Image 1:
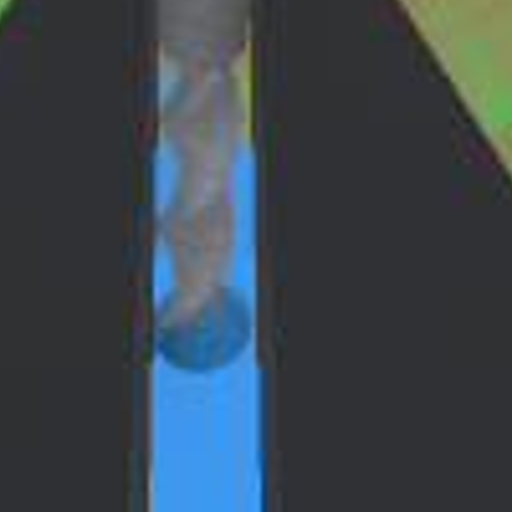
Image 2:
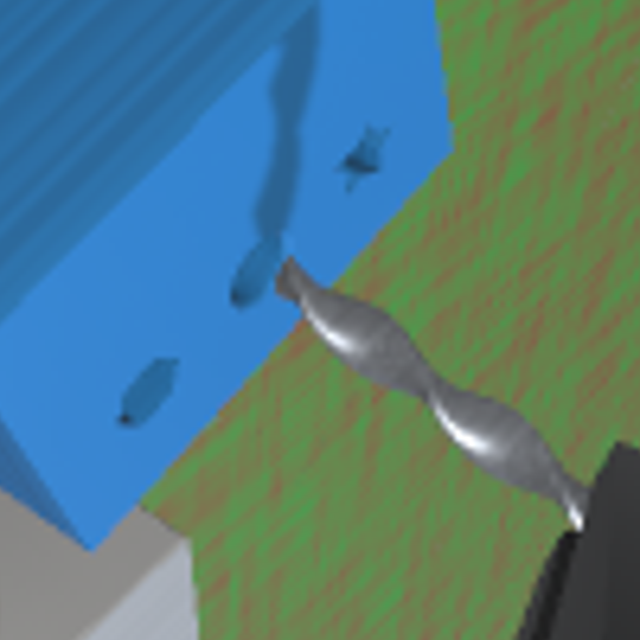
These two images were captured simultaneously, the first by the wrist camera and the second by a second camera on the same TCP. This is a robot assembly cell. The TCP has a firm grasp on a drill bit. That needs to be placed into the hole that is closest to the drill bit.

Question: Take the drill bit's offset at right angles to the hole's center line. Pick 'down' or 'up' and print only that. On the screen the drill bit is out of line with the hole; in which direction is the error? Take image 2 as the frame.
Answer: up

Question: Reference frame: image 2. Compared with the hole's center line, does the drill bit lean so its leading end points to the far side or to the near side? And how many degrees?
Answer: 4° to the near side

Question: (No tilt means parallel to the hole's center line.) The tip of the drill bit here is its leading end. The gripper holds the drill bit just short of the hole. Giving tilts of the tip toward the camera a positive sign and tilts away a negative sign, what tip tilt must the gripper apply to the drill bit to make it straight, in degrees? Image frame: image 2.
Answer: -4°

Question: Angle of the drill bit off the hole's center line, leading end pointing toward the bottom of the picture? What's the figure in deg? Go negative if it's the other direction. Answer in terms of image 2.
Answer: -4

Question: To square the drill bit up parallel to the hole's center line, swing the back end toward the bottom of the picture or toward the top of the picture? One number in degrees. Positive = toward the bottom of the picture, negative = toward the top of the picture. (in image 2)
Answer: -4
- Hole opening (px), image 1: (199, 322)
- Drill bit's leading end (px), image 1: (189, 304)
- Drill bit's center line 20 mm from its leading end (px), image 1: (194, 194)
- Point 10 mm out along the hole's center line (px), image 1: (191, 273)
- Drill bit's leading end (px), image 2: (285, 276)
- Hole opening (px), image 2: (260, 270)
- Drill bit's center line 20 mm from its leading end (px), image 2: (428, 386)
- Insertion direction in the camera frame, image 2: [-0.83, -0.51, 0.25]
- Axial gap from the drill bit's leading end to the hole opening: 2.7 mm
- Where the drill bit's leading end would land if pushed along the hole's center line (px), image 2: (265, 264)
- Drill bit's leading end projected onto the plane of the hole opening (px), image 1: (192, 317)
